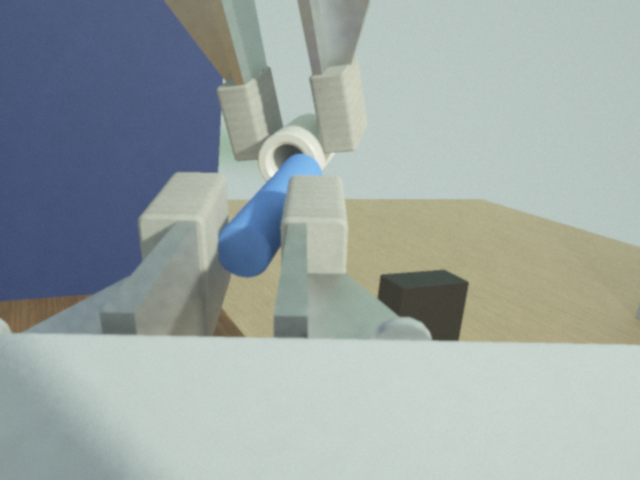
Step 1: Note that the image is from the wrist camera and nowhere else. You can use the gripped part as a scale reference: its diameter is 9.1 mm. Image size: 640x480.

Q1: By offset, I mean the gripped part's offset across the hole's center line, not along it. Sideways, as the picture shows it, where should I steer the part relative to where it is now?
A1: Further left

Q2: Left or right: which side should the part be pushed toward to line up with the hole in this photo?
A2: left

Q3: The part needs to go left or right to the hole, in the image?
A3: Left

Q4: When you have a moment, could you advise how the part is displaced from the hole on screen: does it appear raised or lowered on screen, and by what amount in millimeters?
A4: Raised, 2.1 mm

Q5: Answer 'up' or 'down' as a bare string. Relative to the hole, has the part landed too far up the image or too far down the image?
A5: up

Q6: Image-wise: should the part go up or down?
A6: Down
